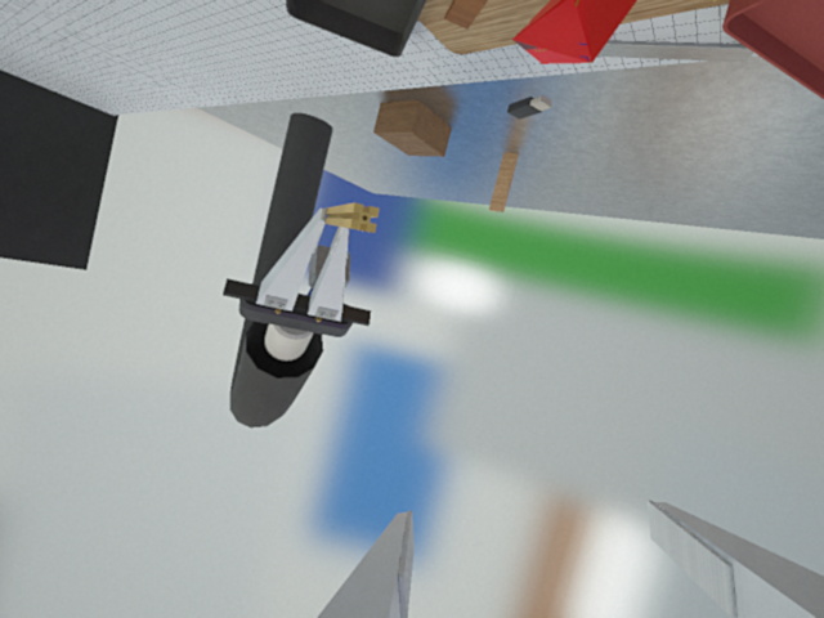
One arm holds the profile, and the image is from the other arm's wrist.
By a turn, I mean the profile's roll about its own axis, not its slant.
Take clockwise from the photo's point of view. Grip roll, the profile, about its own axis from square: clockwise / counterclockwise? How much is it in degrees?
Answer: Counterclockwise, 5 degrees
